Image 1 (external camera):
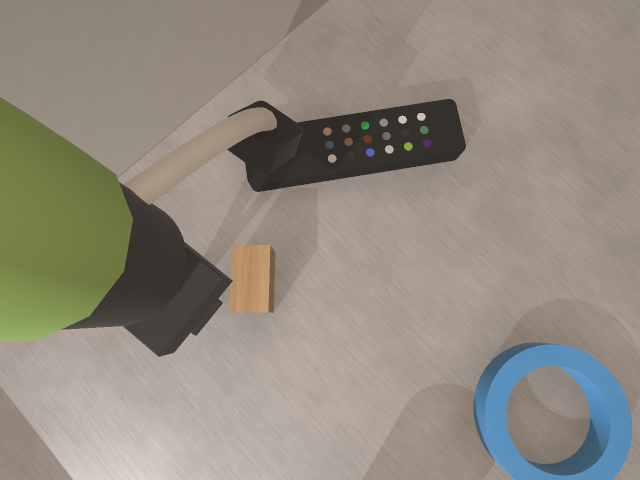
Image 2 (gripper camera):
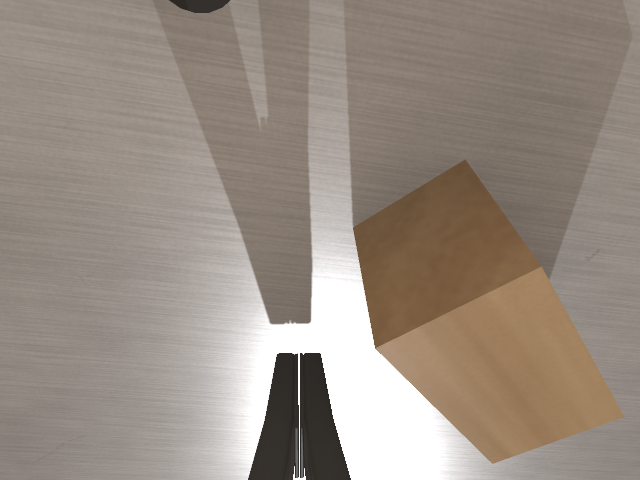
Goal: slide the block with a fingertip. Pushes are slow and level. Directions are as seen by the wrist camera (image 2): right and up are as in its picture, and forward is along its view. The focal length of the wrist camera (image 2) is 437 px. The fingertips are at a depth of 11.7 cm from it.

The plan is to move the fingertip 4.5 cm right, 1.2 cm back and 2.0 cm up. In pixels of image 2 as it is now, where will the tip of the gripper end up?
[483, 311]

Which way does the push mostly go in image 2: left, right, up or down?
right

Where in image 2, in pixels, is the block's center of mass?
[479, 315]

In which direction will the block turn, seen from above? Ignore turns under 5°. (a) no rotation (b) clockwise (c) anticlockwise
c

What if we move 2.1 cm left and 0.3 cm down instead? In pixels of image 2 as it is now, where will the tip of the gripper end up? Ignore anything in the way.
[221, 390]

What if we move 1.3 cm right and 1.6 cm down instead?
[347, 441]

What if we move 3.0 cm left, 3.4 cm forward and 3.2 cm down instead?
[217, 440]
